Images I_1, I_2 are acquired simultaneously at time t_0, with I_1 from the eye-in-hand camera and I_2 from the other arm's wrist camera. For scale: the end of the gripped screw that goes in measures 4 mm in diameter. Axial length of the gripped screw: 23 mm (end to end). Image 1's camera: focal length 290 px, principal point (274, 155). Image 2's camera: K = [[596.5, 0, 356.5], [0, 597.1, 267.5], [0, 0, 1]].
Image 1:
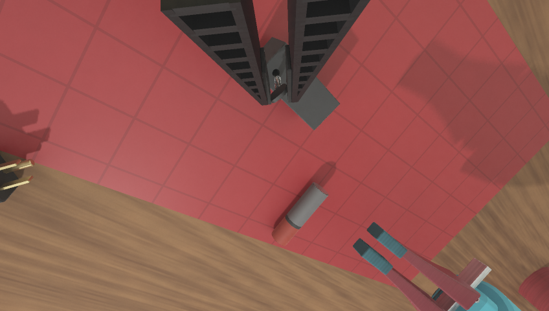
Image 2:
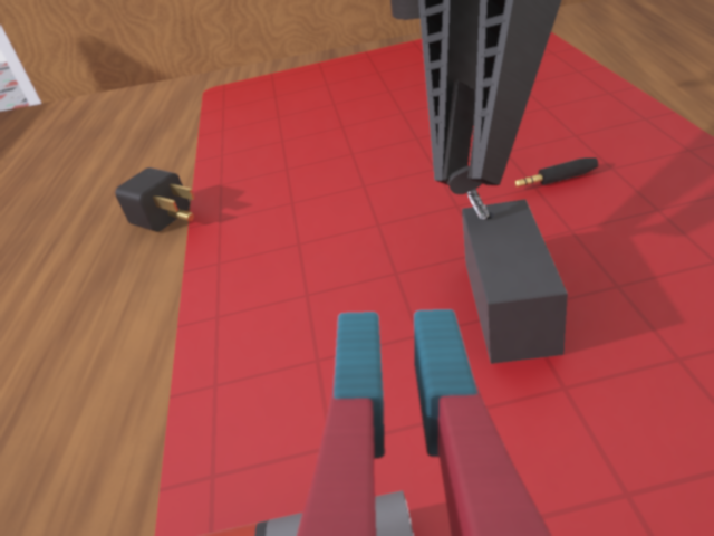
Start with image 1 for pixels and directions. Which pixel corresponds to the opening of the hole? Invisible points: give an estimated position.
(276, 73)
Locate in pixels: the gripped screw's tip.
(277, 78)
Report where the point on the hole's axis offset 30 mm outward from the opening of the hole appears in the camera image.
(291, 84)
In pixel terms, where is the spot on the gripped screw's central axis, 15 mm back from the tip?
(278, 90)
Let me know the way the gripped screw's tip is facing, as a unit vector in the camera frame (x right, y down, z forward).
[-0.03, -0.66, 0.75]
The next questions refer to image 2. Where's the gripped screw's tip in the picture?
(484, 216)
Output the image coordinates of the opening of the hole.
(488, 215)
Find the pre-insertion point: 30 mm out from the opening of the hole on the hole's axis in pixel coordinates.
(485, 149)
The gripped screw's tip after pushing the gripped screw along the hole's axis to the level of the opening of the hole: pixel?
(484, 219)
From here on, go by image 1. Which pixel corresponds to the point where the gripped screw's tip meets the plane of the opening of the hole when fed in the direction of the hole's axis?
(276, 78)
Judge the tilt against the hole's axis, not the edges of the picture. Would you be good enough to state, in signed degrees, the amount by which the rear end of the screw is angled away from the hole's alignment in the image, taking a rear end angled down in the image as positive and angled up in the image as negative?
+13.5°
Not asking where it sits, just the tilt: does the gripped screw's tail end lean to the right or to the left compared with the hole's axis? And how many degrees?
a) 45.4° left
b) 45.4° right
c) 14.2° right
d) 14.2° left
d
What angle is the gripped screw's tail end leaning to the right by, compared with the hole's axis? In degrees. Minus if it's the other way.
-14.2
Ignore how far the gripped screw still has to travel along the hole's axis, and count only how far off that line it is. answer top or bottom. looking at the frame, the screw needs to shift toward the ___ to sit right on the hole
top
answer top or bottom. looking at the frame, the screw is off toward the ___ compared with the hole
bottom
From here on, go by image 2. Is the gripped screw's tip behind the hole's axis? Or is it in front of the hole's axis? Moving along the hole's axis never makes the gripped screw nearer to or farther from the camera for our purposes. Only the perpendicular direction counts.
in front
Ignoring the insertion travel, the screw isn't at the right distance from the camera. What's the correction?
Move it farther from the camera.
